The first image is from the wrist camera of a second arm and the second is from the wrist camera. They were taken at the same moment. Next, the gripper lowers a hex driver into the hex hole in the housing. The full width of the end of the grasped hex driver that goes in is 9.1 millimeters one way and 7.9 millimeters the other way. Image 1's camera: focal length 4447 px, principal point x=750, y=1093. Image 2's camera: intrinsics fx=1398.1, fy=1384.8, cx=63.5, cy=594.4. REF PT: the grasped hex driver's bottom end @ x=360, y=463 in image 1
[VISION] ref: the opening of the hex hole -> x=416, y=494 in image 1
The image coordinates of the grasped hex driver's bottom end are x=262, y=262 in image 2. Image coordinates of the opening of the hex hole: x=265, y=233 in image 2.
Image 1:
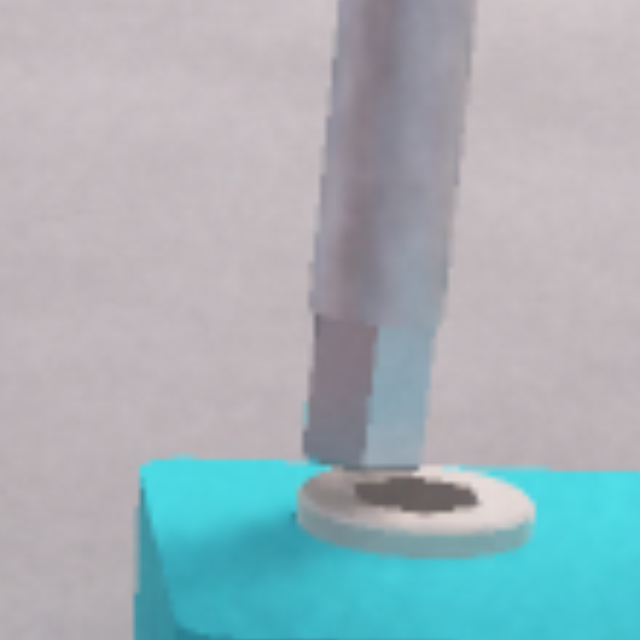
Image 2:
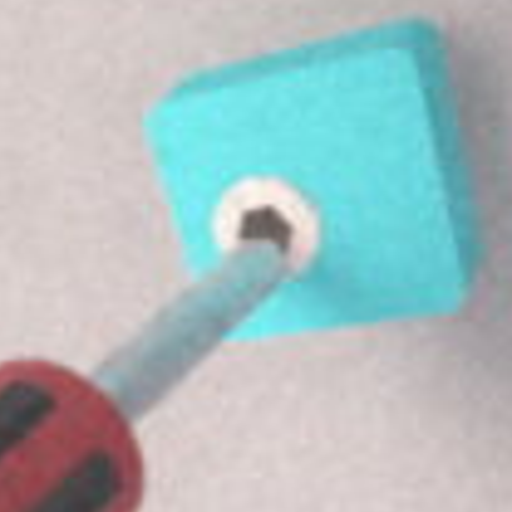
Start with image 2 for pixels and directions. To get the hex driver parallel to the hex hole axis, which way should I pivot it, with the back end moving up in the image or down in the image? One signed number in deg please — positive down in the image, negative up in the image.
1
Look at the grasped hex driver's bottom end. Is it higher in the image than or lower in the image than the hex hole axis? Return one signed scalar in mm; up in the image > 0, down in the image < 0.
-3.9
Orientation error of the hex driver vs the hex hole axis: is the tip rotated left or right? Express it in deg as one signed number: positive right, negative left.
6
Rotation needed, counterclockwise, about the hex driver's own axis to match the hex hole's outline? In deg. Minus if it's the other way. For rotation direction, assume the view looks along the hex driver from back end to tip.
5
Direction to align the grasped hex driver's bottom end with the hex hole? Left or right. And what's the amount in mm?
Left, 0.5 mm
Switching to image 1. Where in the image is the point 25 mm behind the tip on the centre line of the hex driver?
x=399, y=90
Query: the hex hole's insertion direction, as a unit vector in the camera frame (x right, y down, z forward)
[-0.09, 0.92, 0.39]
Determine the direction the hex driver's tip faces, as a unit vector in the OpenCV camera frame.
[-0.13, 0.95, 0.29]
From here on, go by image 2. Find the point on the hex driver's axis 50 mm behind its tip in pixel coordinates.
x=98, y=411
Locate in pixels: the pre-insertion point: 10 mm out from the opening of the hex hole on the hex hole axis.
x=243, y=261
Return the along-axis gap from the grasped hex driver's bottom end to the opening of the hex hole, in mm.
1.8 mm
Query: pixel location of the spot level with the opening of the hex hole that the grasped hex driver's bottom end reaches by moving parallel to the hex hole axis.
x=265, y=257
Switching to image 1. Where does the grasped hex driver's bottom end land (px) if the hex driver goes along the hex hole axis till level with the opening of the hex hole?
x=359, y=489
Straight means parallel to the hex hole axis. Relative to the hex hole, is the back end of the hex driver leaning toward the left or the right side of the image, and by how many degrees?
Toward the right side, 3 degrees
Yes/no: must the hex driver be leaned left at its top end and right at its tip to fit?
yes
